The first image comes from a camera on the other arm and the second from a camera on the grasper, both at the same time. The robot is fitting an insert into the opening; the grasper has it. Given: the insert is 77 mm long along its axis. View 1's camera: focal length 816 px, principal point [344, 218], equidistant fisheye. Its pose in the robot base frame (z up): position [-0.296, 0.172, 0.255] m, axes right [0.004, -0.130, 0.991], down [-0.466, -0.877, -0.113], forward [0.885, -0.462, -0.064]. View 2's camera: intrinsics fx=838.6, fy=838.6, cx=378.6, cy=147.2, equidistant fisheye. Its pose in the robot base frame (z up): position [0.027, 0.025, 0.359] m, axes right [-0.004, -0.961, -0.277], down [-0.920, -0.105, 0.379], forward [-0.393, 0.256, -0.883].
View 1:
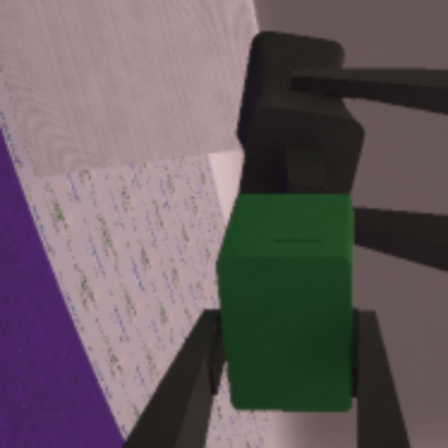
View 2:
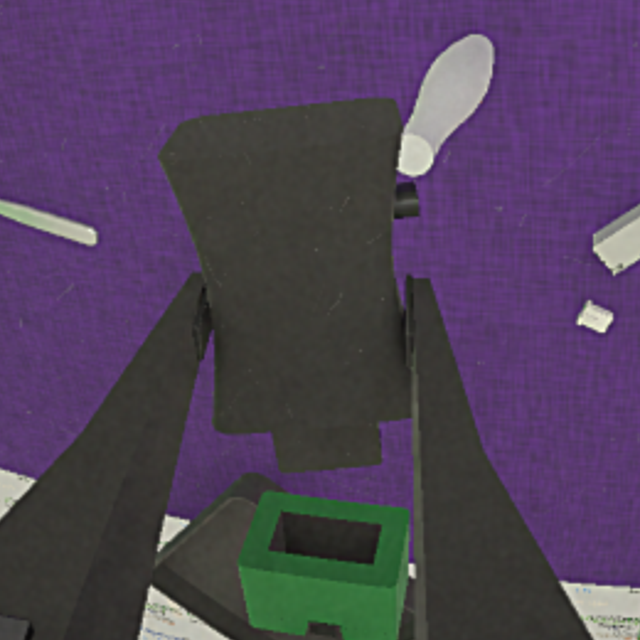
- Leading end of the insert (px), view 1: [300, 220]
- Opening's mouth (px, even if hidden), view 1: [296, 269]
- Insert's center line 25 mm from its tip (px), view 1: [295, 172]
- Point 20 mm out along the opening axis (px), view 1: [301, 228]
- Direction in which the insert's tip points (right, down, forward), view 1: [0.10, 0.56, -0.82]
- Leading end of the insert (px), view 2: [331, 456]
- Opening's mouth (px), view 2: [325, 537]
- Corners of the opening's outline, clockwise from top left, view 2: [280, 510], [382, 524], [373, 565], [267, 550]
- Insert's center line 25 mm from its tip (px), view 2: [316, 363]
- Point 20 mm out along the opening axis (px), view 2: [321, 483]
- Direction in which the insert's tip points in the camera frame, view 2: [0.10, 0.95, 0.28]
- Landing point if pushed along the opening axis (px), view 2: [336, 535]
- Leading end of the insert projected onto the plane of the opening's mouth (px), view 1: [292, 278]
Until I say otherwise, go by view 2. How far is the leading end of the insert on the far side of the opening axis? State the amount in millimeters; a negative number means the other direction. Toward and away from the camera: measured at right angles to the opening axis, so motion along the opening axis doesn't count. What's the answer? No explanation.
0
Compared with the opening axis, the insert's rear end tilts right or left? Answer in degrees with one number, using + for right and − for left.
-4
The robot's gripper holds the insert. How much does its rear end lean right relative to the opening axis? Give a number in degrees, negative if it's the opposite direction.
-4
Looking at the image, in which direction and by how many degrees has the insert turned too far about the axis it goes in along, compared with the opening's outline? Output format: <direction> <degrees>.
counterclockwise 12
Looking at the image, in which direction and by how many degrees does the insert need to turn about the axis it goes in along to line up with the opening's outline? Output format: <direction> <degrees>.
clockwise 12
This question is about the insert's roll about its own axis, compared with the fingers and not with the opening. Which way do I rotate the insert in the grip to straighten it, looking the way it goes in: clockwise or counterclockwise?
clockwise
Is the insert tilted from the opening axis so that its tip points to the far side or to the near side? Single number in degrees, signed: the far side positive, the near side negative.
-8
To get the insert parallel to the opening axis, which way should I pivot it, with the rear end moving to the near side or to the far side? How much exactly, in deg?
8° to the near side
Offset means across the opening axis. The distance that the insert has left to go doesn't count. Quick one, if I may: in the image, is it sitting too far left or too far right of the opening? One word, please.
right
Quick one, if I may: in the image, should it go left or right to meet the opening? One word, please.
left
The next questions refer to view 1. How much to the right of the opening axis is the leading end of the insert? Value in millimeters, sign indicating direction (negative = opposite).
-1
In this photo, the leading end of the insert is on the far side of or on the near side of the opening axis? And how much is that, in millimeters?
3 mm to the far side
